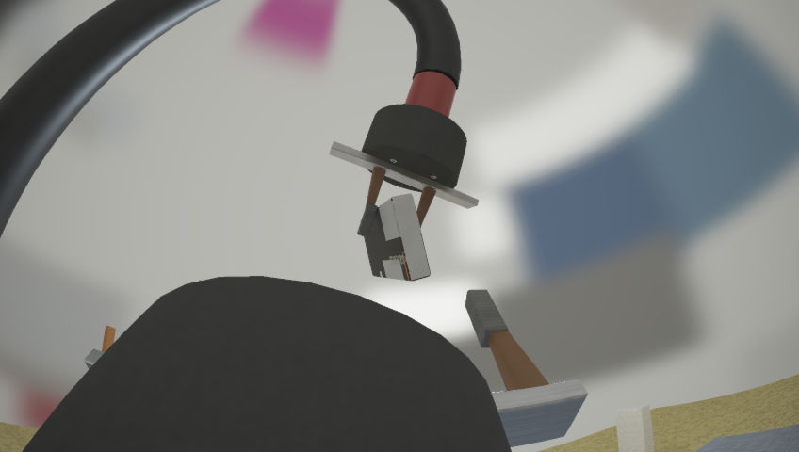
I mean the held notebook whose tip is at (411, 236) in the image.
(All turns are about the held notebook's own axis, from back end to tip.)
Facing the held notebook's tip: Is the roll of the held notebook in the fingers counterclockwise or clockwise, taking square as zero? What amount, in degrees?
Counterclockwise, 30.9°

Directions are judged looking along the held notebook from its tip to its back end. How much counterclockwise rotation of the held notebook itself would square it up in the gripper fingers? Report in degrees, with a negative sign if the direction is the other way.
-30.9

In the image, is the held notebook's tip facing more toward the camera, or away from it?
Toward
